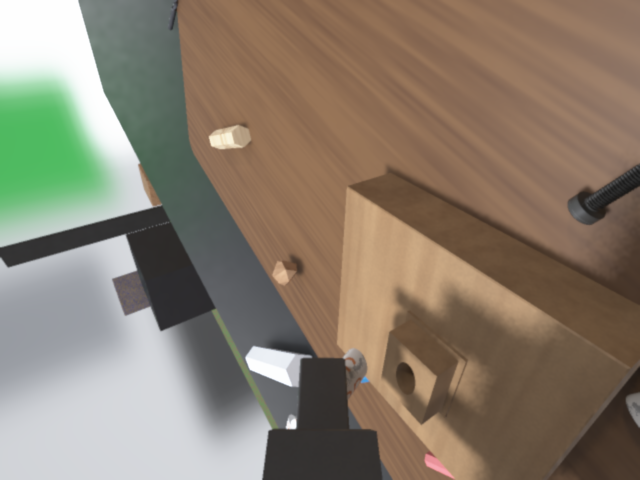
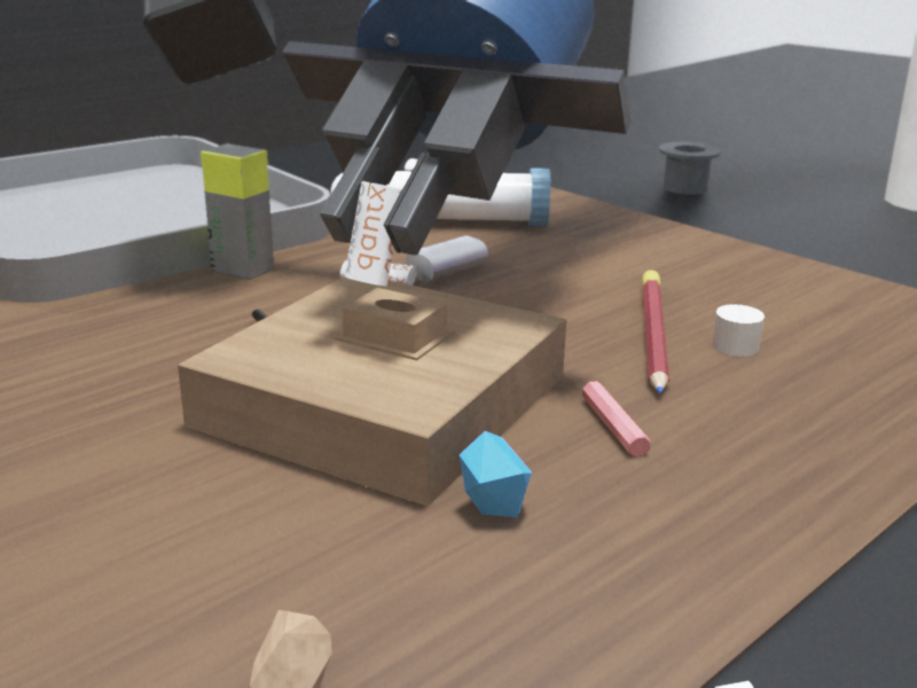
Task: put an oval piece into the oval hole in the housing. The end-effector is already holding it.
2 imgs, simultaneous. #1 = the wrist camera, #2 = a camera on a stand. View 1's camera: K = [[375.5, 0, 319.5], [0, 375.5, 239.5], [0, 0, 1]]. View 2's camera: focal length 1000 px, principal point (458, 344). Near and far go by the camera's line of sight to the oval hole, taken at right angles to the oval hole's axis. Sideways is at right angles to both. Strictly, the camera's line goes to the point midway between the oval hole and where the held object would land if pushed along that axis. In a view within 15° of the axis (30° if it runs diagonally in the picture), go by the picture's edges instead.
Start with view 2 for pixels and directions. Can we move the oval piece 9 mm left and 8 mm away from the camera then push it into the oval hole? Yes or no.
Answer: No. That move goes the wrong way. Tilt the oval piece's back end 12 degrees left and 17 degrees towards the camera, pivoting on its tip. Roll it 2 degrees clockwise, as seen from its back end. Move the oval piece 9 mm right and 8 mm away from the camera. Then guide it straight in.

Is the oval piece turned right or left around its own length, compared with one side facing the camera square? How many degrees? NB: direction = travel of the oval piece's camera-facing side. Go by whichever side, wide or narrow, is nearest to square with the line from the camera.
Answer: Left, 29 degrees

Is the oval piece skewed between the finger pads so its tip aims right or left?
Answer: Left
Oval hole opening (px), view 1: (405, 378)
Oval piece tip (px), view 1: (356, 363)
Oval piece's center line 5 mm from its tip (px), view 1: (348, 374)
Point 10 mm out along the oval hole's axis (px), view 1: (382, 394)
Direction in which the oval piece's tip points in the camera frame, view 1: [0.59, -0.47, 0.66]
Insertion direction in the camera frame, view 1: [0.83, -0.31, 0.46]
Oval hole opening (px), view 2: (395, 305)
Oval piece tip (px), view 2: (365, 281)
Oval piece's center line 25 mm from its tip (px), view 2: (381, 198)
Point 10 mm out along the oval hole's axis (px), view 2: (394, 275)
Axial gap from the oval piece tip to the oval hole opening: 11 mm
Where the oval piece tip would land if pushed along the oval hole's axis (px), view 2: (366, 315)
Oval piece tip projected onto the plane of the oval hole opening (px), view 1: (382, 348)

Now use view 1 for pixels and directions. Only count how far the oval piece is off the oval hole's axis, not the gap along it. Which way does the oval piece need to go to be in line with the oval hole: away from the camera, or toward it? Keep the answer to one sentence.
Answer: It needs to go toward the camera.

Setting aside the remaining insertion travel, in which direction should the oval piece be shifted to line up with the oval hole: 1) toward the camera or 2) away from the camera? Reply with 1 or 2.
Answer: 1
